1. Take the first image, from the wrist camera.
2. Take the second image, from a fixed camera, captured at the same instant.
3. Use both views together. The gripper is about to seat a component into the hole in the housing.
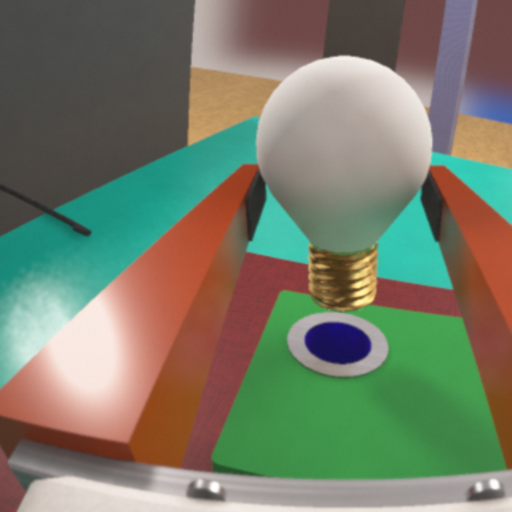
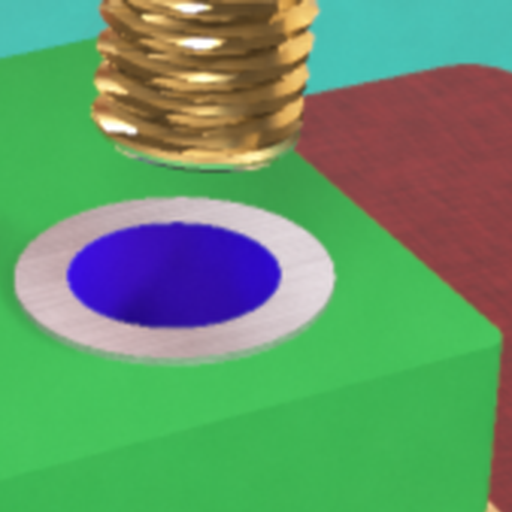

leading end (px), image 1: [342, 294]
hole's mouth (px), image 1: [338, 341]
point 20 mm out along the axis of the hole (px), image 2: [173, 128]
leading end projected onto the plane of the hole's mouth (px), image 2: [194, 284]
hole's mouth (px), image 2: [173, 273]
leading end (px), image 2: [195, 131]
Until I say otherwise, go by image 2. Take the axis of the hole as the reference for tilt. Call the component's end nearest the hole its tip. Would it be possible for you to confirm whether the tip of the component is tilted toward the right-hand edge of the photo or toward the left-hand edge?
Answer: It is tilted toward the left-hand edge.
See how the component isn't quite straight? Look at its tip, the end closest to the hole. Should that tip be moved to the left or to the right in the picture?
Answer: Right
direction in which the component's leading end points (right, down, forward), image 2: [-0.07, 0.81, 0.57]
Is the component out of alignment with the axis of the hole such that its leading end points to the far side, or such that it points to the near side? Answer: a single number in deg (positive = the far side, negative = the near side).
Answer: -4
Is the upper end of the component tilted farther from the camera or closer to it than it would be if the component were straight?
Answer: farther
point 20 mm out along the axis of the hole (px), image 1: [344, 302]
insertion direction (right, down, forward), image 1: [-0.12, 0.94, 0.33]
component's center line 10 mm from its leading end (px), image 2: [203, 52]
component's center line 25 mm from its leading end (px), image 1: [343, 237]
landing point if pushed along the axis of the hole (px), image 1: [336, 336]
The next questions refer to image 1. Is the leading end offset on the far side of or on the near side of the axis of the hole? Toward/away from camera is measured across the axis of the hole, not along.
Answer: far side
